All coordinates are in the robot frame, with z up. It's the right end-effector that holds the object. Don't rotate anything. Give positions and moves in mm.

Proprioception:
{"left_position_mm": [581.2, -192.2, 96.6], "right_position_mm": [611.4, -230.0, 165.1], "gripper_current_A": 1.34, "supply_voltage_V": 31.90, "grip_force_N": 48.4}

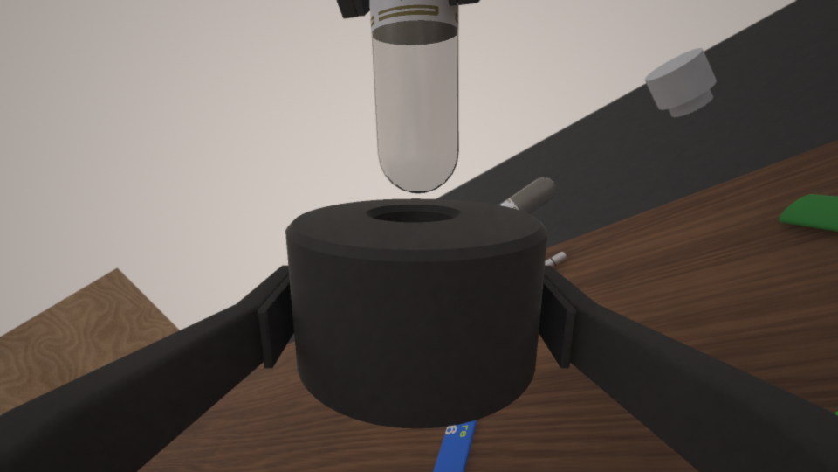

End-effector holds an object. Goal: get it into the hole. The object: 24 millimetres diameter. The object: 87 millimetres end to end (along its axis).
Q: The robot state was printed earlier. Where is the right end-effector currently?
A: [611.4, -230.0, 165.1]
